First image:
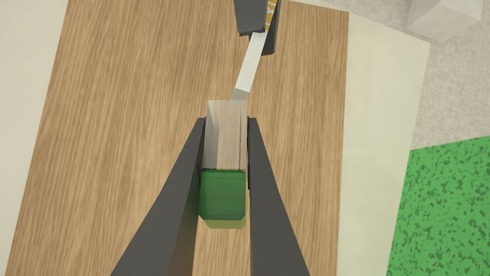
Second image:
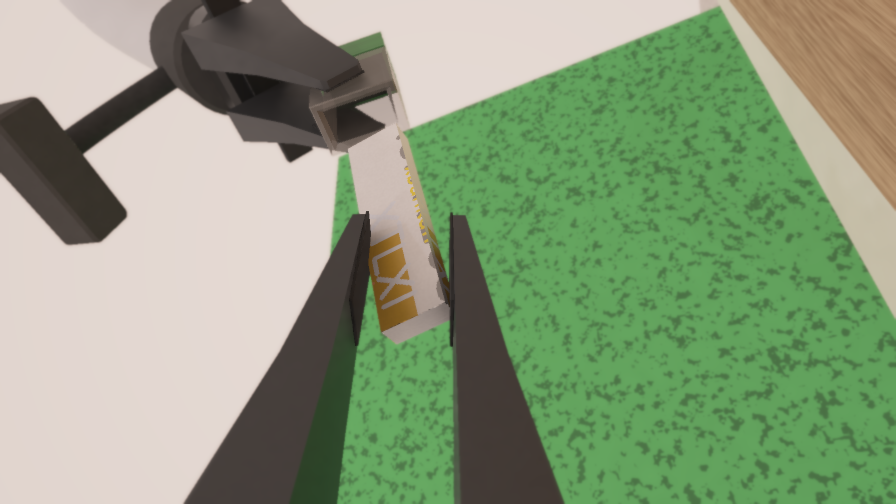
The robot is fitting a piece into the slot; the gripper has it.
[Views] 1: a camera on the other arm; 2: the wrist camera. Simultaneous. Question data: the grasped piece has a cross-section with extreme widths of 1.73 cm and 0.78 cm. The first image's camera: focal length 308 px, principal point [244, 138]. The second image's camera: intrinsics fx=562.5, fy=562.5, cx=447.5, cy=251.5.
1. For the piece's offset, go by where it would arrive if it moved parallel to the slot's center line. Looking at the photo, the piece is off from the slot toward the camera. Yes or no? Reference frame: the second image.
No
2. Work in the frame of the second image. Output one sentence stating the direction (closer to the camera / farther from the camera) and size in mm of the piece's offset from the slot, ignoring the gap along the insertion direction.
The piece is 3.7 mm farther from the camera.
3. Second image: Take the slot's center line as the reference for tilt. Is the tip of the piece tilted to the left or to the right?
The tip is tilted to the left.
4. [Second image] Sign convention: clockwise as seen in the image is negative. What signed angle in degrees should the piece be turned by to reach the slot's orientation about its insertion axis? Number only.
-12
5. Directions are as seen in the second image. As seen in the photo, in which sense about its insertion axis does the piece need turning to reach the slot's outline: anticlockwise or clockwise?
clockwise
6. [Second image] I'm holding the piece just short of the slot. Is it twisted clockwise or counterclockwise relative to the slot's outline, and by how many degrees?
Counterclockwise, 12 degrees.
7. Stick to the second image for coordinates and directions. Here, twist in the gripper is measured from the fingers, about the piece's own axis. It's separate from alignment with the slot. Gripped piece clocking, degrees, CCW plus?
+26°
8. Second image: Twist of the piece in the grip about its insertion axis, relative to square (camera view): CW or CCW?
CCW
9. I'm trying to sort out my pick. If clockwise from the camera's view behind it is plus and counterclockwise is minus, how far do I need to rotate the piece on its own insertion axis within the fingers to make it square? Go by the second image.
26°
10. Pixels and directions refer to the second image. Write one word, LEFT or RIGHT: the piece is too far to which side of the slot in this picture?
RIGHT
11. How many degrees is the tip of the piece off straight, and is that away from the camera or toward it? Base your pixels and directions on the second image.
13°, toward the camera
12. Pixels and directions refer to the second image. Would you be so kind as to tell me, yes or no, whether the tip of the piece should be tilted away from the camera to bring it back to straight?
Yes
